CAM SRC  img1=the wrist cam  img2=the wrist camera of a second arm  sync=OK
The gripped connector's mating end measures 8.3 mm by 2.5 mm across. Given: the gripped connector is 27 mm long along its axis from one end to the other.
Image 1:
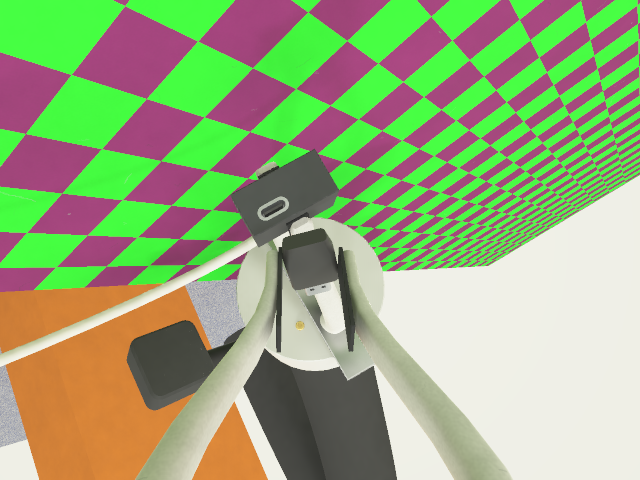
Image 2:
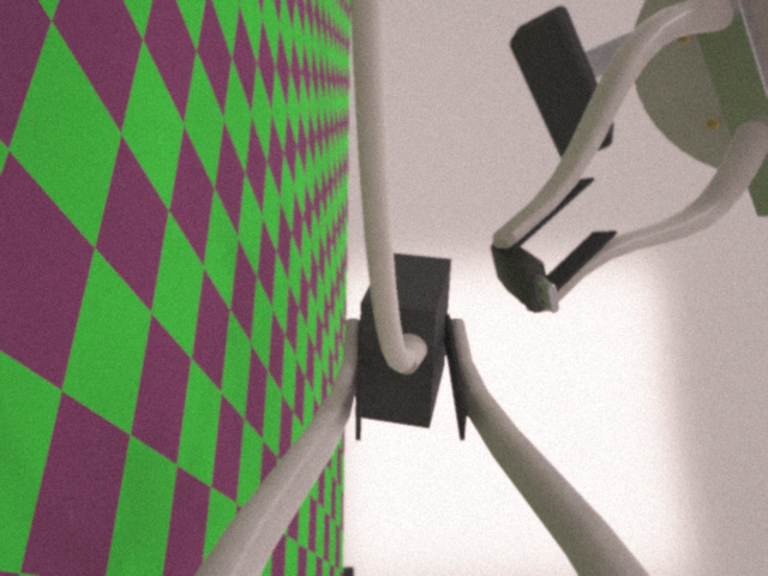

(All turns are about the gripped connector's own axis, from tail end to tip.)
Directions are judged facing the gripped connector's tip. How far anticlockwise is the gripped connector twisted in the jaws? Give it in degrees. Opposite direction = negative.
-10
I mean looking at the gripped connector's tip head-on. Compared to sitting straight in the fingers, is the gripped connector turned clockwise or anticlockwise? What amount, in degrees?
Clockwise, 10°
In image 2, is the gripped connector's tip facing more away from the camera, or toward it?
Toward
